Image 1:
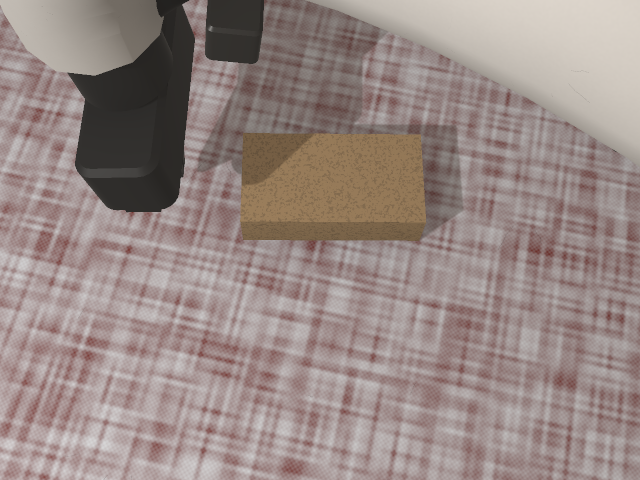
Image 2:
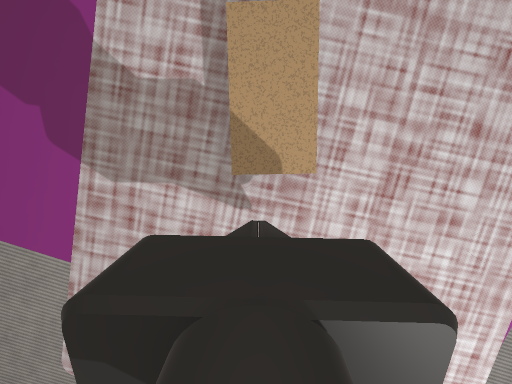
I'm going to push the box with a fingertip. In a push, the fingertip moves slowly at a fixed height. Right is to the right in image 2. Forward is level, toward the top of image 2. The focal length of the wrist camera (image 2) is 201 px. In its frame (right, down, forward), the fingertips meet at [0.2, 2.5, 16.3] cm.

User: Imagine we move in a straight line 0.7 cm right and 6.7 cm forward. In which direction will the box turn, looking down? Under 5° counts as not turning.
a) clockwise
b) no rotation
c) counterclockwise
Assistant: b
